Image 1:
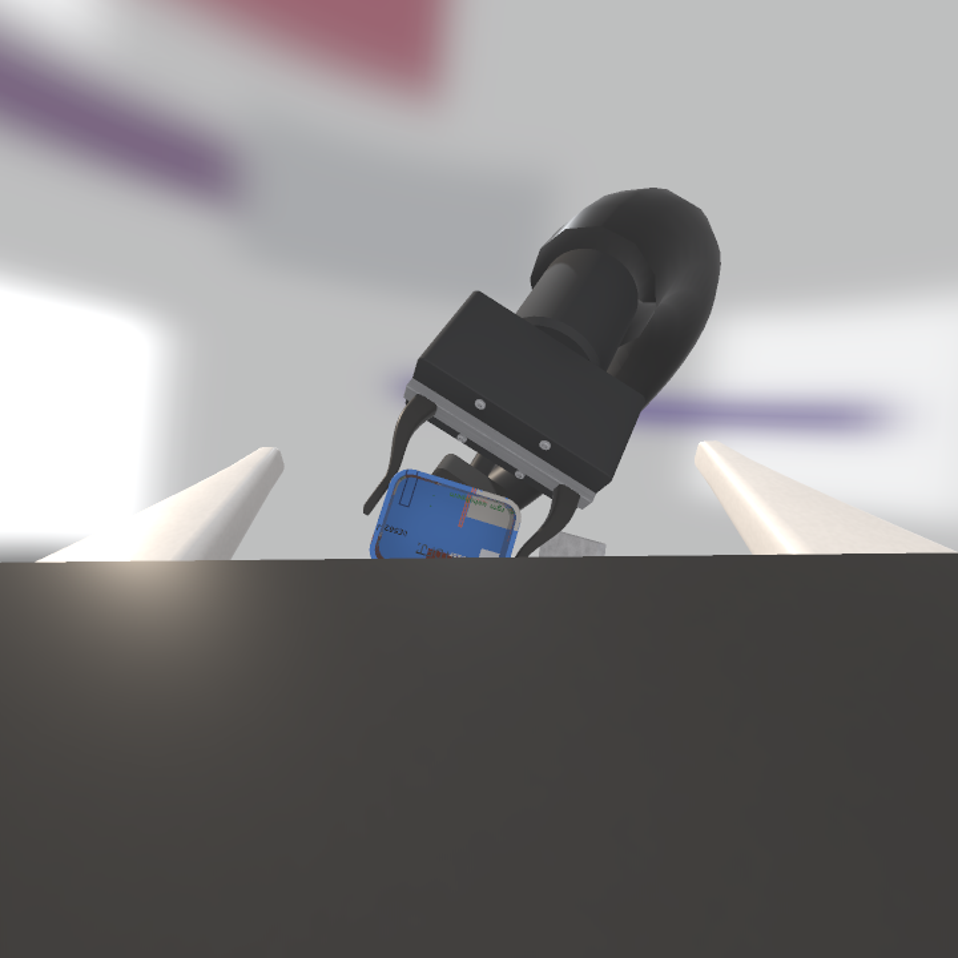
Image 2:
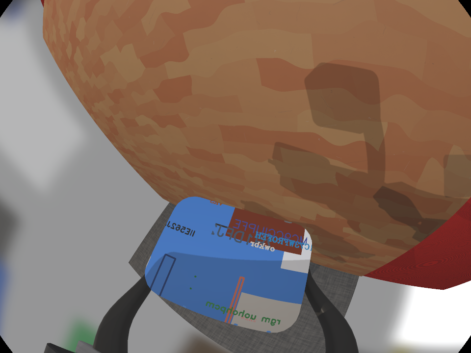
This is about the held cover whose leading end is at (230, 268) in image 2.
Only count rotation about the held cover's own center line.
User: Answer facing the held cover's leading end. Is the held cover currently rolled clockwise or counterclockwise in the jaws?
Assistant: counterclockwise
